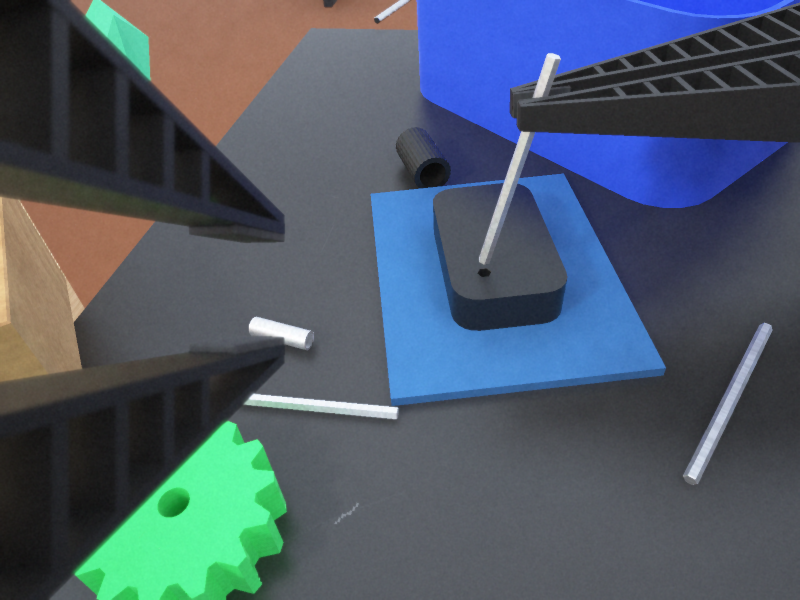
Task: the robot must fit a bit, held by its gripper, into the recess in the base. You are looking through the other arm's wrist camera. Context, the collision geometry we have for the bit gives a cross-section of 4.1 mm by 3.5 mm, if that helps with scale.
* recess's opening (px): [484, 272]
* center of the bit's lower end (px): [483, 261]
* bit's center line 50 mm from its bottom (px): [530, 124]
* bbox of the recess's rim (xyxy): [477, 268, 490, 276]
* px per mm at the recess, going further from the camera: 2.0
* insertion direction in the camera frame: [0.06, 0.72, 0.69]
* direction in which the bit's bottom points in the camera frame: [-0.18, 0.76, 0.62]
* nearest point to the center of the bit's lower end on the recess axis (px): [484, 265]
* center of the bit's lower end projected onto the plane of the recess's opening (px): [483, 268]

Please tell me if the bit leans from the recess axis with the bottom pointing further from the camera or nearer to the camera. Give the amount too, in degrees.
nearer, 6°

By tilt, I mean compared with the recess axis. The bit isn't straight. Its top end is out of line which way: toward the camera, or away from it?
away

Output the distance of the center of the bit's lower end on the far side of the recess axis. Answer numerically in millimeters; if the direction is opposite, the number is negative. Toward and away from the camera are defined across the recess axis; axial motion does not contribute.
1.9

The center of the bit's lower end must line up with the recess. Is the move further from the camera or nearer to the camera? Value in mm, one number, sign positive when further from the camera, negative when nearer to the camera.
-1.9

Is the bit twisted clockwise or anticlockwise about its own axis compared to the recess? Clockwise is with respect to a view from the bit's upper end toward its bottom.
anticlockwise
